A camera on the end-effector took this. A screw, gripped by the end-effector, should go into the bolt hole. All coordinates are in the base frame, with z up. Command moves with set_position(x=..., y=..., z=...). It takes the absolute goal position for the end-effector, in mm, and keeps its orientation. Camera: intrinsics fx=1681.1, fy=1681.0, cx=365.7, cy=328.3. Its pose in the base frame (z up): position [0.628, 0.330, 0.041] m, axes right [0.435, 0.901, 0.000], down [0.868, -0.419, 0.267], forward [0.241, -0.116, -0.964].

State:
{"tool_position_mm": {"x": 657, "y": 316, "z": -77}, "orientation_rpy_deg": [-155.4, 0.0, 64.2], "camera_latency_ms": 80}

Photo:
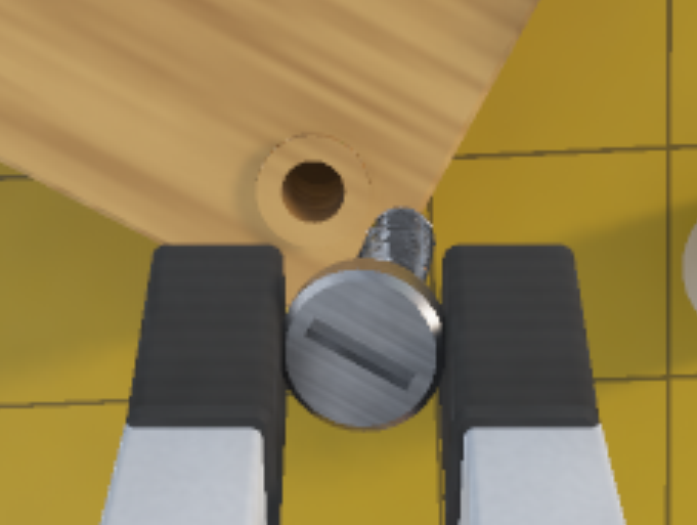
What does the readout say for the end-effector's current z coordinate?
-77
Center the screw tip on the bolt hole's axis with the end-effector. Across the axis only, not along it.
set_position(x=655, y=307, z=-77)
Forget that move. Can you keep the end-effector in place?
set_position(x=657, y=316, z=-77)
